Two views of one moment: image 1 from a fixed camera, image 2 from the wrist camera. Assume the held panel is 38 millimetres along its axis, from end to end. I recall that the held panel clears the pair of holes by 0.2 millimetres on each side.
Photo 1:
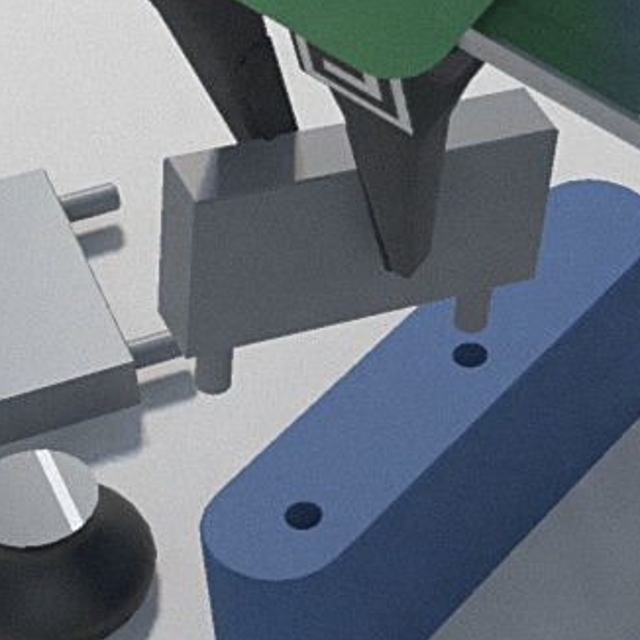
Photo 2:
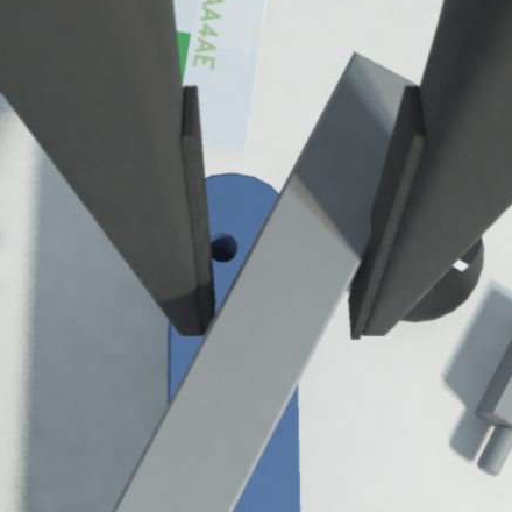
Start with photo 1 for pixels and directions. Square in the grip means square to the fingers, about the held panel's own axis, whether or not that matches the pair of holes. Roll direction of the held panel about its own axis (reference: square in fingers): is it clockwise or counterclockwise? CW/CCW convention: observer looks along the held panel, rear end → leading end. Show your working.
Across its leading end, its midline runs from (195, 389) to (484, 320)
Square in the fingers, that would run from (242, 434) to (437, 280)
So it's rolled about 28° clockwise
Answer: Clockwise

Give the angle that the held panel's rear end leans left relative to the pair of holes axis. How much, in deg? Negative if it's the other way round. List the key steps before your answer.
Leading end at (344, 354)
30 mm back along its center line: (361, 189)
If it were straight, that would be at (331, 195)
The difference has a component of 30.7 px right
At about 7.47 px/mm, that's 30.7 / 7.47 = 4.1 mm
Its rear end leans asin(4.1 / 30) = 8° that way, so its leading end points left
Answer: -8

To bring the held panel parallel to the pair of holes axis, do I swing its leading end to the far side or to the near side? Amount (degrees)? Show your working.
Leading end at (344, 354)
30 mm back along its center line: (361, 189)
If it were straight, that would be at (331, 195)
The difference has a component of 6.3 px to the far side
At about 4.92 px/mm, that's 6.3 / 4.92 = 1.3 mm
Its rear end leans asin(1.3 / 30) = 2° that way, so its leading end points to the near side
Answer: Far side, 2°

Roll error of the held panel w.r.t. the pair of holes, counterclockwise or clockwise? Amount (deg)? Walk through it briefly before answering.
Across its leading end, its midline runs from (195, 389) to (484, 320)
Matched to the pair of holes, that would run from (241, 433) to (438, 280)
So it's rolled about 27° clockwise
Answer: Clockwise, 27°

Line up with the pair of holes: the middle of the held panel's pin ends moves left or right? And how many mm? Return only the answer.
Right, 5.7 mm
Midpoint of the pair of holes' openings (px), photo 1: (389, 433)
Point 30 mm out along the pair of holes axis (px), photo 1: (379, 284)
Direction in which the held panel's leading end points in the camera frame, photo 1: [-0.15, 0.72, 0.68]
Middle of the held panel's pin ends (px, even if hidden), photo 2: (258, 321)
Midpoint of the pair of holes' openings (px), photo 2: (222, 359)
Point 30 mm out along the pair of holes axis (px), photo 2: (240, 334)
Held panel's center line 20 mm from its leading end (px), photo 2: (267, 315)
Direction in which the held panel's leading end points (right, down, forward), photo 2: [-0.04, 0.05, 1.00]
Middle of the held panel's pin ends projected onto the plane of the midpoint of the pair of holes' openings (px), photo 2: (246, 337)
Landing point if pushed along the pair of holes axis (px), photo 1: (350, 436)
